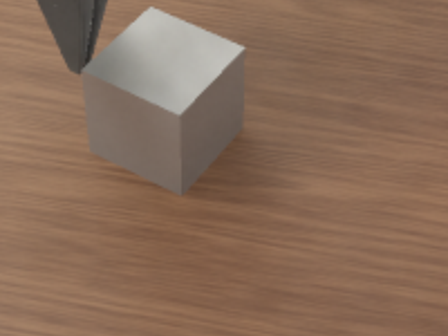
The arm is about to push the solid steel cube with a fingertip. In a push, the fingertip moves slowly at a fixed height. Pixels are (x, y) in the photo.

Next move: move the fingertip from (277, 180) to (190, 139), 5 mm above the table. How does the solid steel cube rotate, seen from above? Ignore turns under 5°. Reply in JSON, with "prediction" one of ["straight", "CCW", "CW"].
{"prediction": "straight"}
